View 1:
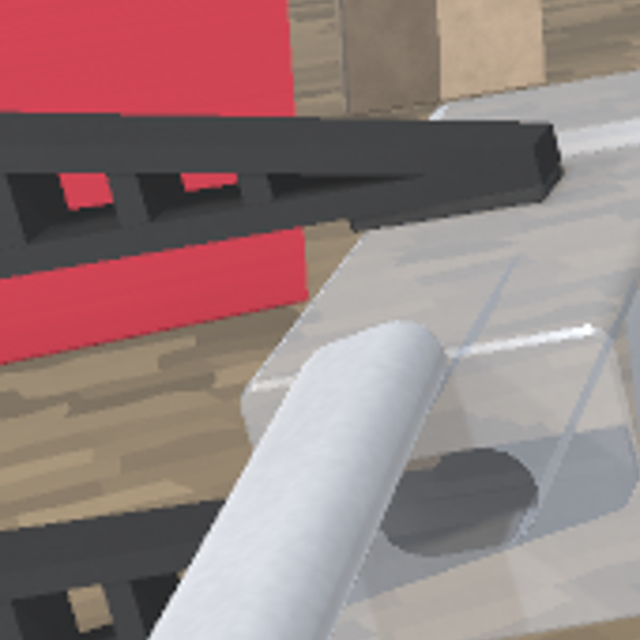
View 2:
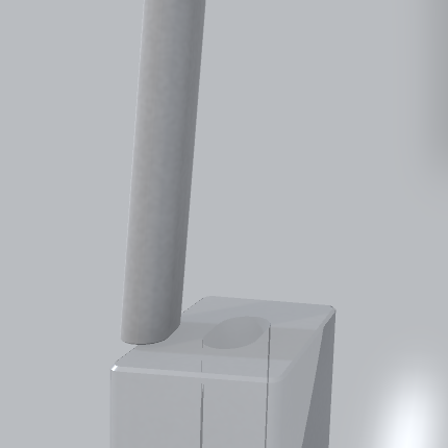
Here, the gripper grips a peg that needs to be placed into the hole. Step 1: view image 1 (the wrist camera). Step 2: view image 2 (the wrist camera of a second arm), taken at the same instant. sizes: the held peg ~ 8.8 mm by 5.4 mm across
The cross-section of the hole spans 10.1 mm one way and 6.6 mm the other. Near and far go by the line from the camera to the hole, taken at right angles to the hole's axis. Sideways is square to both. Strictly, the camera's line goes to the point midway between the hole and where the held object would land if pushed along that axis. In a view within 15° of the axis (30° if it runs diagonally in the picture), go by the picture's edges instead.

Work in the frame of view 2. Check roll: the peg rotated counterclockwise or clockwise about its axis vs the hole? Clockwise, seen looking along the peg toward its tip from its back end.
counterclockwise

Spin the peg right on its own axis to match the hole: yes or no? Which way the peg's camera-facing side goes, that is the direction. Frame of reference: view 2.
no

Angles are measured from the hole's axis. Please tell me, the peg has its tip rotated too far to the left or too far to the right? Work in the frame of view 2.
Too far to the left.

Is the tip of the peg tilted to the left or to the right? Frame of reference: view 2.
The tip is tilted to the left.

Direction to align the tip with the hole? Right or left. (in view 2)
right

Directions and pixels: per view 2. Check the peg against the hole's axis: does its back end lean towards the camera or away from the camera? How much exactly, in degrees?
2° away

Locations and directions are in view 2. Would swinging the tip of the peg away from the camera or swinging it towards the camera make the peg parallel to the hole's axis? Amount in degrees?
2° away
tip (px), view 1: (374, 370)
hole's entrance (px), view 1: (456, 502)
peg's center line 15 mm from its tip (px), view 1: (310, 499)
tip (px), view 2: (151, 331)
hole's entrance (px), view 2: (237, 331)
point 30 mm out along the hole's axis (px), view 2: (244, 99)
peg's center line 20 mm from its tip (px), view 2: (163, 172)
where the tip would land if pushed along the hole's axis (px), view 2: (151, 334)
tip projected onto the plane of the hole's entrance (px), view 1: (376, 368)
